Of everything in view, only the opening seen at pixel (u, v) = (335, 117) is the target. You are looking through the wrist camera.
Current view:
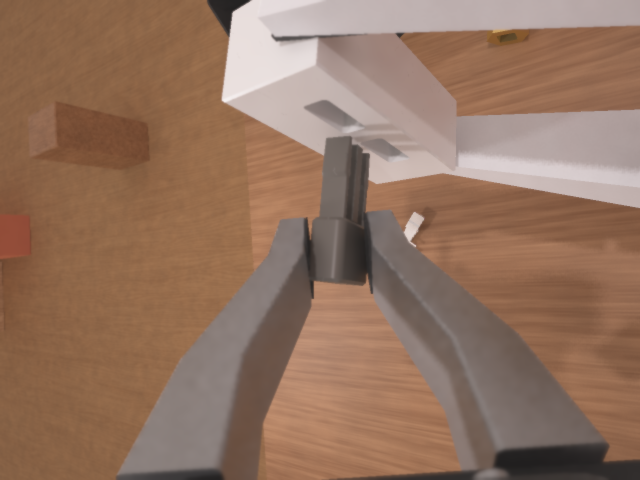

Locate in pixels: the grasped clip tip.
[348, 146]
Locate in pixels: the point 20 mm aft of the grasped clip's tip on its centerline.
[343, 209]
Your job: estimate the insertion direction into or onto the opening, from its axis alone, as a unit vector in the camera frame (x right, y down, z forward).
[0.07, -0.98, 0.18]
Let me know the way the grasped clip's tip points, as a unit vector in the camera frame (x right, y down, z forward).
[0.09, -0.99, 0.12]
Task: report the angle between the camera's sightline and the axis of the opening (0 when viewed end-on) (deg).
64
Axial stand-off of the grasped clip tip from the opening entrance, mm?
2.7 mm
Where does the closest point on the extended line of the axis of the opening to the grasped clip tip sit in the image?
[335, 126]
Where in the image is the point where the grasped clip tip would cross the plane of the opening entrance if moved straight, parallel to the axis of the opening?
[349, 138]
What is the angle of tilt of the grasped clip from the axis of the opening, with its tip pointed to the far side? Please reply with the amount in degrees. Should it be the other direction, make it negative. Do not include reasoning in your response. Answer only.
-4
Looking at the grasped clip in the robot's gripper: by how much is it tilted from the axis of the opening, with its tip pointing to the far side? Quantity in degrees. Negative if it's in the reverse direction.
-4
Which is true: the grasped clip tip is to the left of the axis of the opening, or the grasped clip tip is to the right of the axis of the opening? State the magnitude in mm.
4.5 mm right
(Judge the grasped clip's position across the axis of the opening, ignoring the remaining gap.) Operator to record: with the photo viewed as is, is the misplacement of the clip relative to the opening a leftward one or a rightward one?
Rightward
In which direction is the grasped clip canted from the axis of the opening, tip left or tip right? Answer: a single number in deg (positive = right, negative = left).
1
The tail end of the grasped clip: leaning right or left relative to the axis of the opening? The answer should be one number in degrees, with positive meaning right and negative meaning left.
-1
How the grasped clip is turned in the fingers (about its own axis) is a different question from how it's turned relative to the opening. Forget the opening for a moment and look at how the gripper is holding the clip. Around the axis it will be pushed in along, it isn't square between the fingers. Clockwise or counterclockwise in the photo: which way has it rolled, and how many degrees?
counterclockwise, 23 degrees
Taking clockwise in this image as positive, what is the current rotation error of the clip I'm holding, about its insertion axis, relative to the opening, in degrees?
+13°
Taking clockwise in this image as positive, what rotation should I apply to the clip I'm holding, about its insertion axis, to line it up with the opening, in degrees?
-13°
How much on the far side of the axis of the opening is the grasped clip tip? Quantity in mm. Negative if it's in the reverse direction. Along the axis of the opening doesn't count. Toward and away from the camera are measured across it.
13.3
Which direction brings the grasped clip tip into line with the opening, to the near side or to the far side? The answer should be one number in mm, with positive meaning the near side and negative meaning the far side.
13.3
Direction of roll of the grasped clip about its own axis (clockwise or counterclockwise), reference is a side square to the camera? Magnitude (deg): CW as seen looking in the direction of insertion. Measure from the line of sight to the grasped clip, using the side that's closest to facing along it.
24 degrees counterclockwise
